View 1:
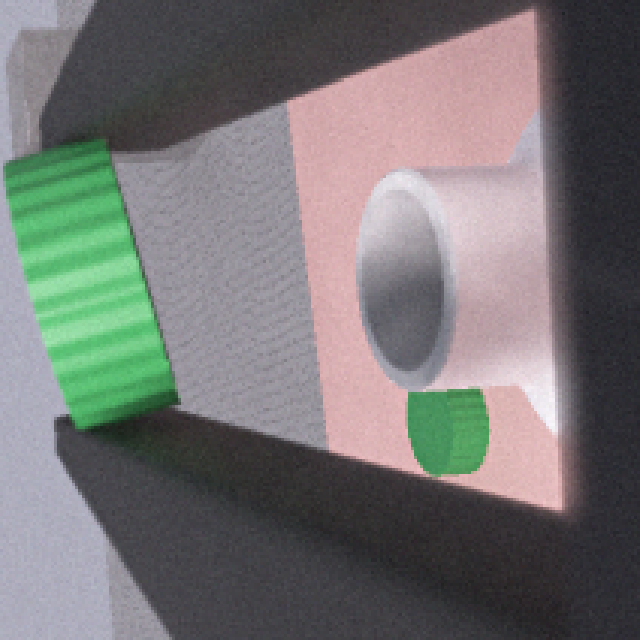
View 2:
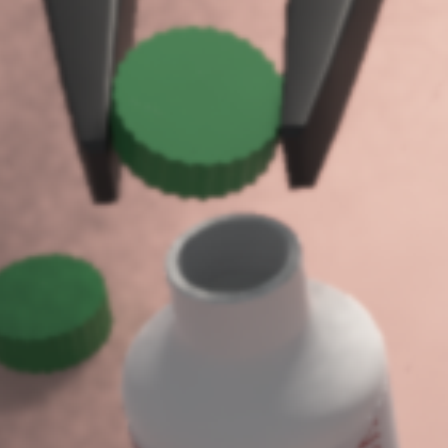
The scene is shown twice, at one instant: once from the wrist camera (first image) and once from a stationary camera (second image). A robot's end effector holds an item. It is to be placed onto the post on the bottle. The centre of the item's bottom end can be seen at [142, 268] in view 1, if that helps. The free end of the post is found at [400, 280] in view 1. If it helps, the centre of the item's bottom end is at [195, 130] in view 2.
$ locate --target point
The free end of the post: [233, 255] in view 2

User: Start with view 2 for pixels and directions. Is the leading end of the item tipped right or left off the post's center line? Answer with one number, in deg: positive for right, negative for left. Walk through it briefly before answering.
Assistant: Leading end at [195, 130]
10 mm back along its center line: [199, 98]
If it were straight, that would be at [187, 86]
The difference has a component of 10.5 px right
At about 5.7 px/mm, that's 10.5 / 5.7 = 1.8 mm
Its rear end leans asin(1.8 / 10) = 10° that way, so its leading end points left
So: -10
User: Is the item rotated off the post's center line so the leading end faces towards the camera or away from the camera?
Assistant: Away
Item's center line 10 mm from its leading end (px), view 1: [54, 293]
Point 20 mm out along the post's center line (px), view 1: [233, 289]
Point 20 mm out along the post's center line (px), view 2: [218, 173]
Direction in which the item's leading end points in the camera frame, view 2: [-0.21, 0.55, 0.80]
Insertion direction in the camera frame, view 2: [0.03, 0.76, 0.65]
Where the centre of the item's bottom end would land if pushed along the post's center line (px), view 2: [218, 256]
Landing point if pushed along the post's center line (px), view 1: [399, 255]
